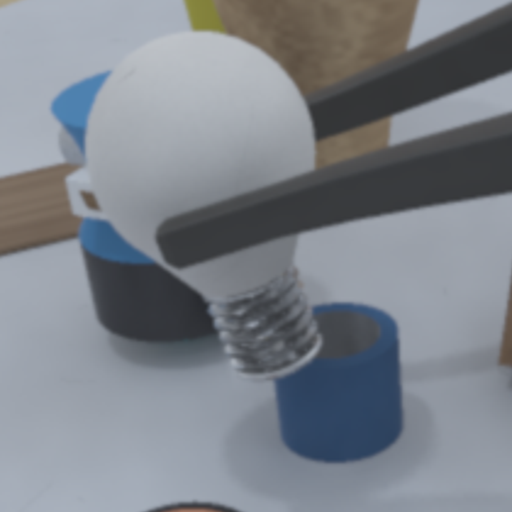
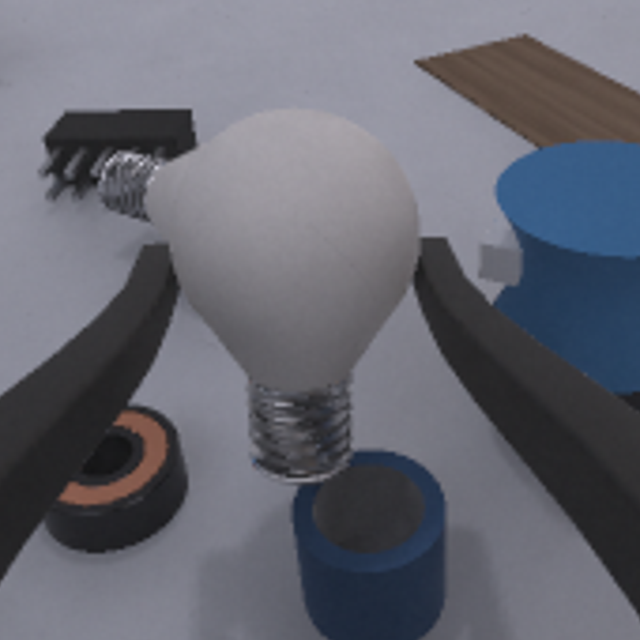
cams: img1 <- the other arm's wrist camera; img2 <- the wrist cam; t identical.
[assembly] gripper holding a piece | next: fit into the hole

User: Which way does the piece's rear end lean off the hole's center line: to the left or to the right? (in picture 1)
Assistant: left
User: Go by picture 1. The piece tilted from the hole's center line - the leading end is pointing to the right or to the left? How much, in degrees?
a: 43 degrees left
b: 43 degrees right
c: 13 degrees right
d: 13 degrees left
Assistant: c
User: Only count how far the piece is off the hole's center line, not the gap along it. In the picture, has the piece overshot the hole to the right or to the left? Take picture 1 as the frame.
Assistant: It has overshot to the left.
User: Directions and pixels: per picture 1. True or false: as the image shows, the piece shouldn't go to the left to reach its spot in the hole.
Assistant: True
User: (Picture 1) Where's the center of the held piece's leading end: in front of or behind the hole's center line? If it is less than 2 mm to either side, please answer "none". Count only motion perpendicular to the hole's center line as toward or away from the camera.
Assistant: in front
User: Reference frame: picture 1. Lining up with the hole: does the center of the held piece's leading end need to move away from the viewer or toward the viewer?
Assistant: away
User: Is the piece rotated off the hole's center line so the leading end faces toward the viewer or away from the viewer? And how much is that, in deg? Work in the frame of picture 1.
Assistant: toward, 5 degrees
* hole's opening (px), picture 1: (333, 334)
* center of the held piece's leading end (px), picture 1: (279, 357)
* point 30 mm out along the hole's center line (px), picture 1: (319, 179)
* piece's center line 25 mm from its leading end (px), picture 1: (230, 229)
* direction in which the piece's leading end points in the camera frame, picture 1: [0.32, 0.80, 0.51]
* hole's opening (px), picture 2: (368, 506)
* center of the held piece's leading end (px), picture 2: (301, 457)
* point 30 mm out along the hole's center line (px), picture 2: (358, 359)
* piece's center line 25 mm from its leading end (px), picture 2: (297, 318)
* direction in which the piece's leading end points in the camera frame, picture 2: [0.01, 0.93, 0.36]
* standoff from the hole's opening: 1.9 mm
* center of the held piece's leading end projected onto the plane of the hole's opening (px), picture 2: (302, 465)
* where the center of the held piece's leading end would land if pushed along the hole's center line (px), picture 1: (280, 367)
